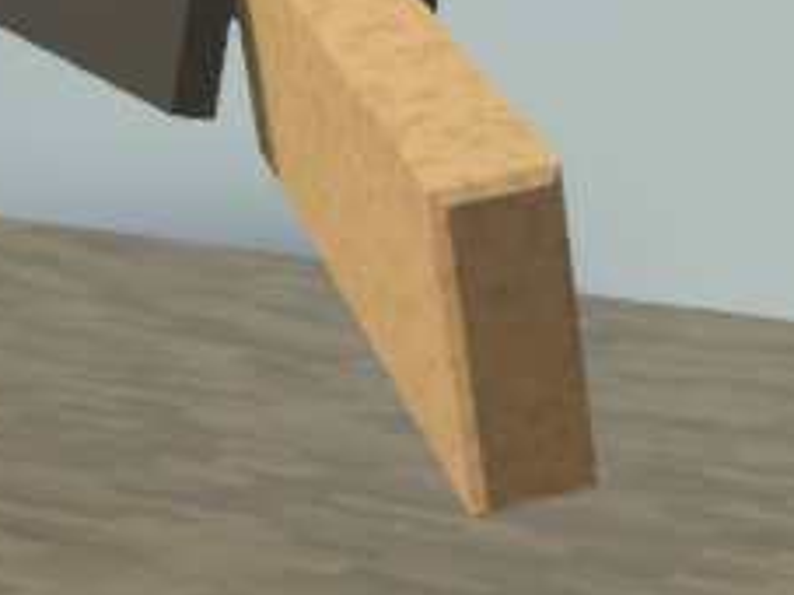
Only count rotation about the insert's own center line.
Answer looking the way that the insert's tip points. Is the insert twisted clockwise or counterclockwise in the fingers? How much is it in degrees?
clockwise, 18.5 degrees
